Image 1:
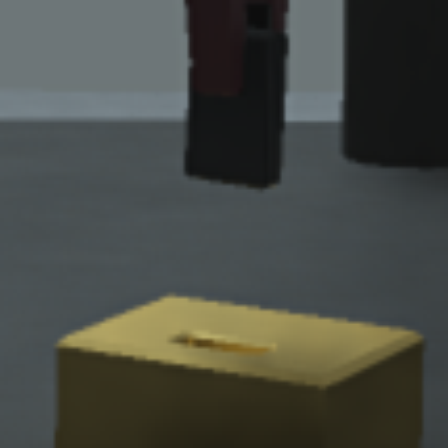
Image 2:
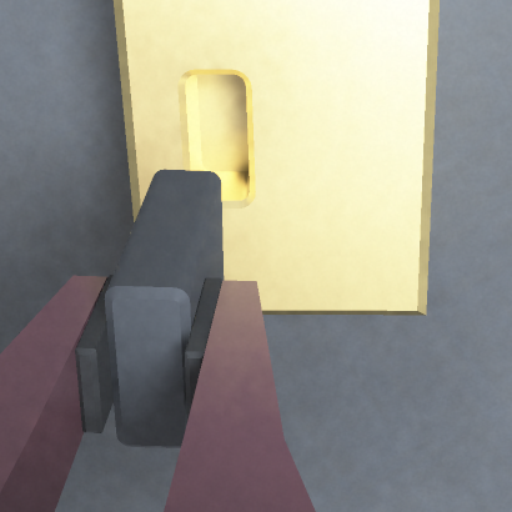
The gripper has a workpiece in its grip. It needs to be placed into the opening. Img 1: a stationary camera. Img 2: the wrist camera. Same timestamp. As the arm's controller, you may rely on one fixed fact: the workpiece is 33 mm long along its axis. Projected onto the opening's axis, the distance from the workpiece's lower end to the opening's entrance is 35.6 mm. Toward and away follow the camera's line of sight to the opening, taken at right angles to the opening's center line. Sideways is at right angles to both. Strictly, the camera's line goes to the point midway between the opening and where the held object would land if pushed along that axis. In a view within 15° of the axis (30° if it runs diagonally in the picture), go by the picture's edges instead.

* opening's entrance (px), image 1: (222, 343)
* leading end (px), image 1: (232, 181)
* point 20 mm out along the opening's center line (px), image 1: (223, 251)
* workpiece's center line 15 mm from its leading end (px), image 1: (235, 112)
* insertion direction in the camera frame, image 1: [-0.01, 0.99, 0.11]
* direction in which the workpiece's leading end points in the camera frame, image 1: [-0.04, 0.99, 0.14]
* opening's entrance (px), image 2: (217, 141)
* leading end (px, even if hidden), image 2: (190, 239)
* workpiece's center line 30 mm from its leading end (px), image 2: (154, 360)
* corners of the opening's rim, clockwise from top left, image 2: (183, 75), (244, 76), (249, 203), (191, 202)
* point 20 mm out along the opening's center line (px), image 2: (202, 185)
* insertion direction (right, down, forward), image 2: [0.00, -0.46, 0.89]
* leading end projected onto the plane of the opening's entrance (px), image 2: (218, 151)
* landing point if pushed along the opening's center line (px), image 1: (229, 344)
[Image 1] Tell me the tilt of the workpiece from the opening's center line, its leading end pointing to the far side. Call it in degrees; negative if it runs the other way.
1
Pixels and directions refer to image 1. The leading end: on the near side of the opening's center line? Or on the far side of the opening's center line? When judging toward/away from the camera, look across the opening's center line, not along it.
near side
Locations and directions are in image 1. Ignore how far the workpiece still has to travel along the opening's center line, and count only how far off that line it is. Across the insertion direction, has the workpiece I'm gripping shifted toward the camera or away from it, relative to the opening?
It has shifted toward the camera.
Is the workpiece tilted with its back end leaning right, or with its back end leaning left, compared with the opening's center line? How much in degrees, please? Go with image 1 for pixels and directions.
right, 2°
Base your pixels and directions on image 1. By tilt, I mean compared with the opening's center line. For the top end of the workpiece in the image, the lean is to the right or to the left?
right
